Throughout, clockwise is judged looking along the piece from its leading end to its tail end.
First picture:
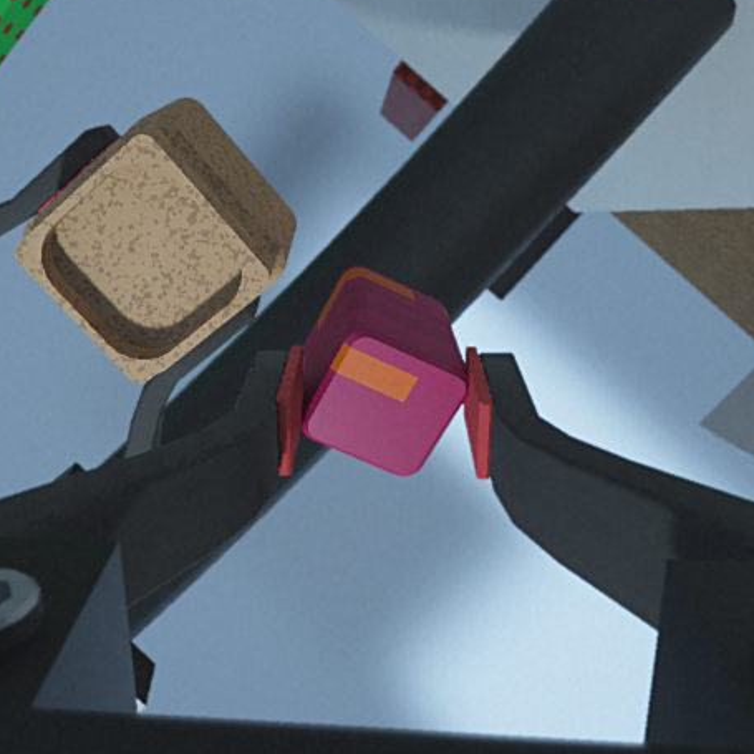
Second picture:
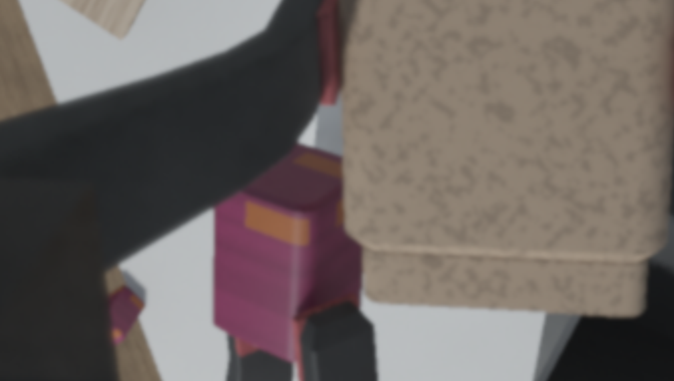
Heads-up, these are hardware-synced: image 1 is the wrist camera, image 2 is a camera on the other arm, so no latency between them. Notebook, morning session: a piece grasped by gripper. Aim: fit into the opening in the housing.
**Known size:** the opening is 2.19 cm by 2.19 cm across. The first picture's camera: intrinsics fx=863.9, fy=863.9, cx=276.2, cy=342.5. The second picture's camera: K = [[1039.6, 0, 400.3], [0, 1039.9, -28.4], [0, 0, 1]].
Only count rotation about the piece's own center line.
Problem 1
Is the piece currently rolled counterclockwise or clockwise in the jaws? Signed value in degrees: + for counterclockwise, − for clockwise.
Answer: +27.8
